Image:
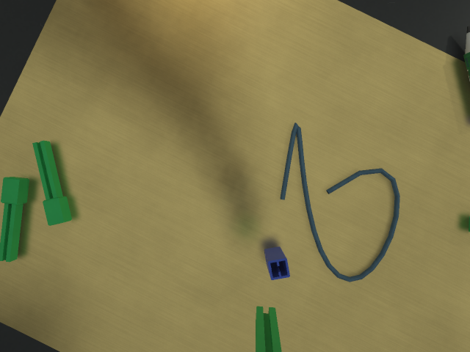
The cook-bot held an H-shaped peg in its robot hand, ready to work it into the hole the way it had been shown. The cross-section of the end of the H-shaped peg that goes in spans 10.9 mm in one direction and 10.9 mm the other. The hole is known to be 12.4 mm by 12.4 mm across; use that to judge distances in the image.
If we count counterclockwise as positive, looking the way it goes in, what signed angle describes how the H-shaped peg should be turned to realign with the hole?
13.4°
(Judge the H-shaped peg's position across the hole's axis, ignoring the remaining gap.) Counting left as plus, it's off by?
18.0 mm
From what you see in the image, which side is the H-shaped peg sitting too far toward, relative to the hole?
The left
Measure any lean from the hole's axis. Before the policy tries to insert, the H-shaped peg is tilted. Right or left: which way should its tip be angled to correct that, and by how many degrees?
Left, 2.8 degrees
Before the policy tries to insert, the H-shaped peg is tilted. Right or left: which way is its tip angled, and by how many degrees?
Right, 2.8 degrees
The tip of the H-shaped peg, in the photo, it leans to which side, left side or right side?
right
